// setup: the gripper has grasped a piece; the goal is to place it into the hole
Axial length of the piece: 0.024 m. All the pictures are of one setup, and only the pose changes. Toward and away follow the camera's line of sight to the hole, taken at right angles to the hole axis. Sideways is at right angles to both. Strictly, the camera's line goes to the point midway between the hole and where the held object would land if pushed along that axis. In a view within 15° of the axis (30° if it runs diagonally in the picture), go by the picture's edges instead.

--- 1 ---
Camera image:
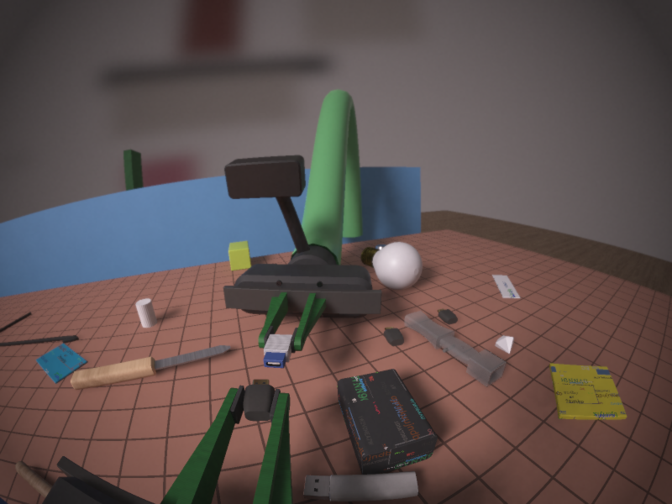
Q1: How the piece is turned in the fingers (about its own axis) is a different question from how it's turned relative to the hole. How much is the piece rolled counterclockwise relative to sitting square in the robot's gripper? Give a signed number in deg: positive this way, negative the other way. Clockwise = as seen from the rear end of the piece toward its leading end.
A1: 0
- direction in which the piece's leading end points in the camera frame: [-0.16, -0.24, 0.96]

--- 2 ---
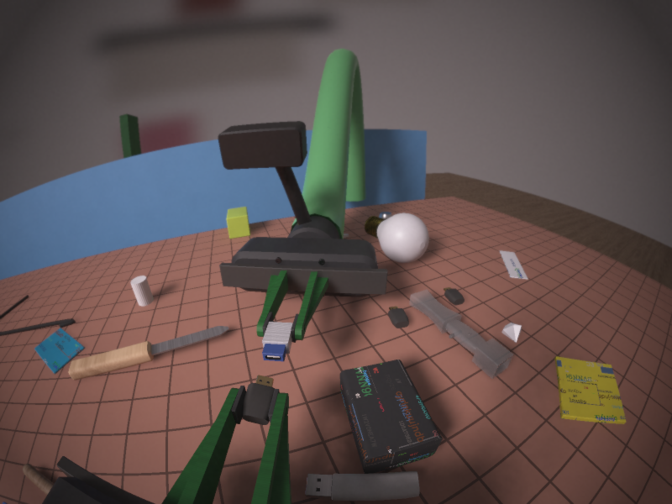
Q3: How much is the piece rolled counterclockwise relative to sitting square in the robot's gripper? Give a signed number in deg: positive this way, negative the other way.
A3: -13
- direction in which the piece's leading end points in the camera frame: [0.02, -0.46, 0.89]
